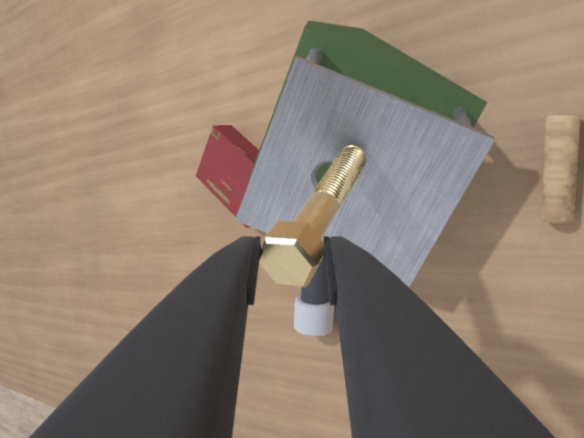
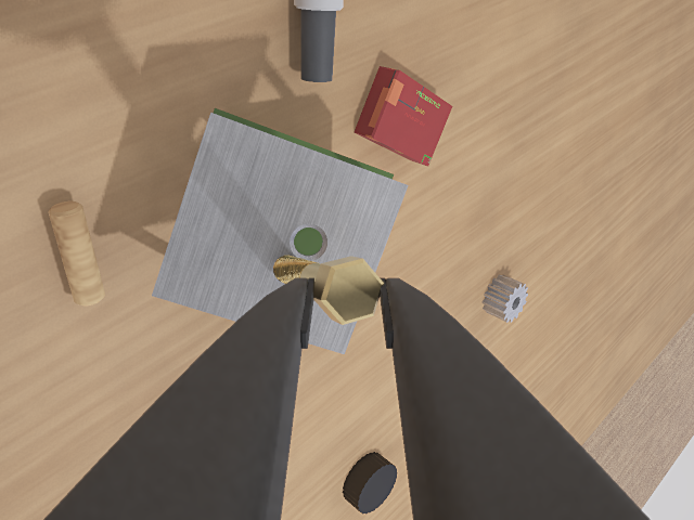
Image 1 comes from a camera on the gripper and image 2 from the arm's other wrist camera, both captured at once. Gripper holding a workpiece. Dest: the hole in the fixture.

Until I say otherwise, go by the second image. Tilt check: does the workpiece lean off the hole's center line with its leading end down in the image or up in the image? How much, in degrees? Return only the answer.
Down, 6°
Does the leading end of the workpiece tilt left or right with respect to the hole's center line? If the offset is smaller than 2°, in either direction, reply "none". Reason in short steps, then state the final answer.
Leading end at (286, 268)
50 mm back along its center line: (336, 285)
If it were straight, that would be at (293, 308)
The difference has a component of 43.6 px right
At about 3.63 px/mm, that's 43.6 / 3.63 = 12.0 mm
Its tail end leans asin(12.0 / 50) = 14° that way, so its leading end points left
Answer: Left
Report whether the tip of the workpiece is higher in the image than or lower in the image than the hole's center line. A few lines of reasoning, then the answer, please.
Leading end at (286, 268), hole at (308, 242)
Gap along the axis ≈ 1.3 mm
Pushed straight in, it lands at (285, 268)
Its miss has a component of 25.0 px down in the image
Scale that way ≈ 2.78 px/mm
Offset = 25.0 / 2.78 = 9.0 mm
Answer: Lower
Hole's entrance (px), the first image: (329, 178)
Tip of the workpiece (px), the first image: (353, 157)
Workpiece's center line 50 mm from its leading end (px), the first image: (302, 237)
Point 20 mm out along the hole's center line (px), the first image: (324, 203)
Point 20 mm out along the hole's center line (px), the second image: (313, 253)
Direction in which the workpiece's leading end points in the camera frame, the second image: [-0.37, -0.08, 0.93]
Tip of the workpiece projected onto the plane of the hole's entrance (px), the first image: (353, 156)
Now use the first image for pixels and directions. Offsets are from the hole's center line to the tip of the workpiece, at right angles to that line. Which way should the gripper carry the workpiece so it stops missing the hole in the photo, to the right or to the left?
It should carry it to the left.
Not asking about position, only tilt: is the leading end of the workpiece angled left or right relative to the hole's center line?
Right
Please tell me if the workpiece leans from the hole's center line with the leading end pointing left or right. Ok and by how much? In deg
Right, 13°
